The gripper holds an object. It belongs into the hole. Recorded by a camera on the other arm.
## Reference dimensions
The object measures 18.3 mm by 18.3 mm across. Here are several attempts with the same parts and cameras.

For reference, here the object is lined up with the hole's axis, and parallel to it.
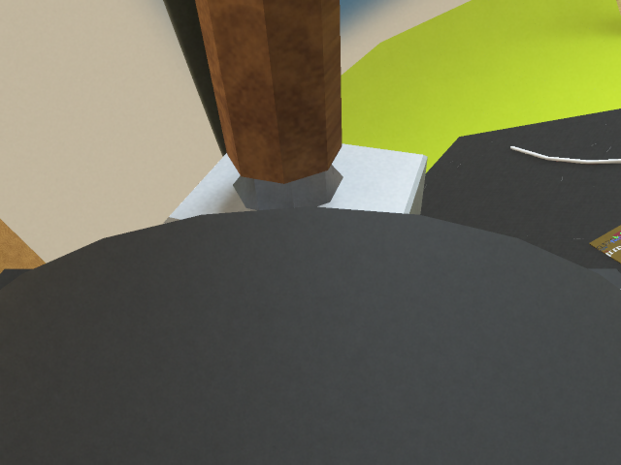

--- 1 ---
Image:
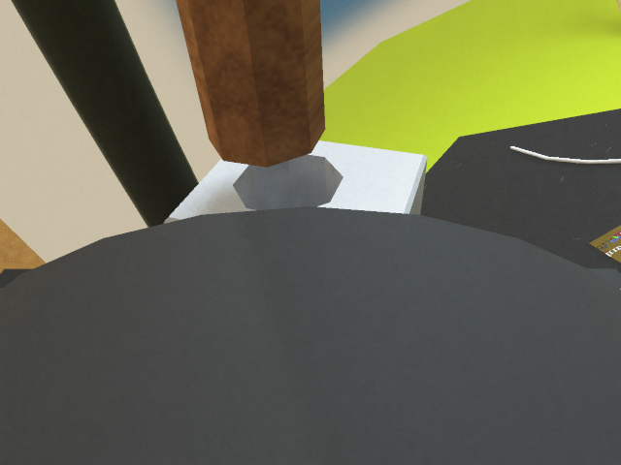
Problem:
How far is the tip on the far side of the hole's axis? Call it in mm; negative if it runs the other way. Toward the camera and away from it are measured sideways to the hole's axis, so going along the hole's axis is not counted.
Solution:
+1.2
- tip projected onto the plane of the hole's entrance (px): (273, 178)
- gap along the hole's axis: 9.2 mm

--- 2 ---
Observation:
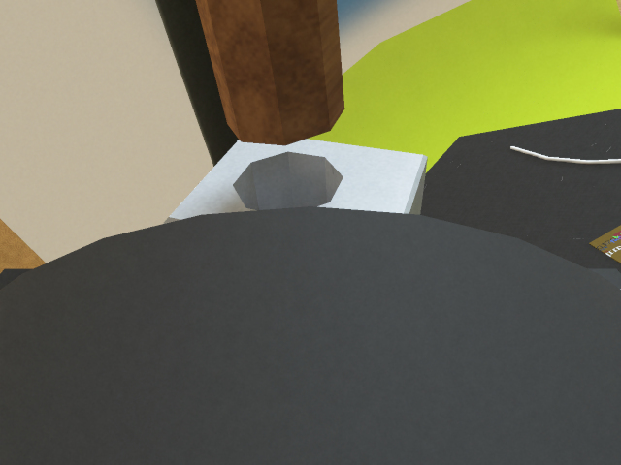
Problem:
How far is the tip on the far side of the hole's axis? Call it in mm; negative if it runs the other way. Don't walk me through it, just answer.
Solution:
+1.6
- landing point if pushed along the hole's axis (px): (291, 175)
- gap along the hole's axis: 11.9 mm

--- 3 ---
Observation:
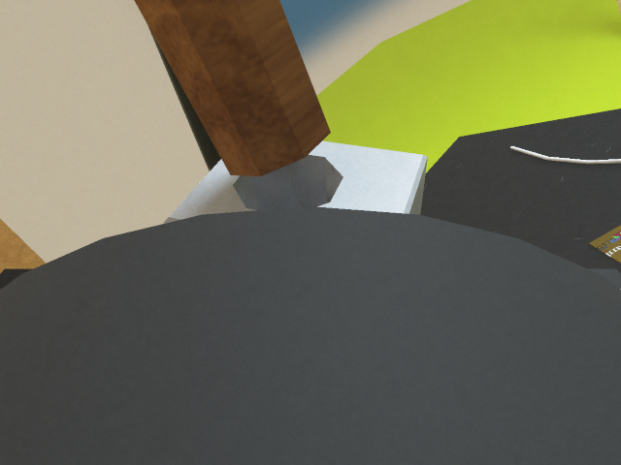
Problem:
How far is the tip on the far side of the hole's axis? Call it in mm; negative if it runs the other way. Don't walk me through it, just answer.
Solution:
+1.5
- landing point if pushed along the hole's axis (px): (282, 177)
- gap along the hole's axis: 6.6 mm

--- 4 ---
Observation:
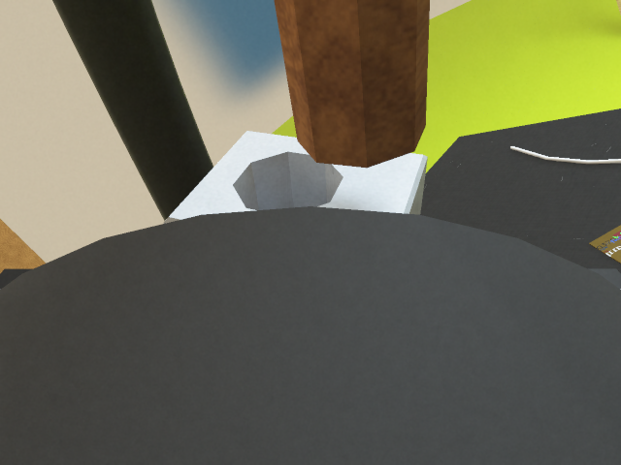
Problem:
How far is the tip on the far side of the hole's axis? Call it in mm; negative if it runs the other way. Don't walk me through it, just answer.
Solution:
-5.4
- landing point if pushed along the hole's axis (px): (359, 195)
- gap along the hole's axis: 11.9 mm
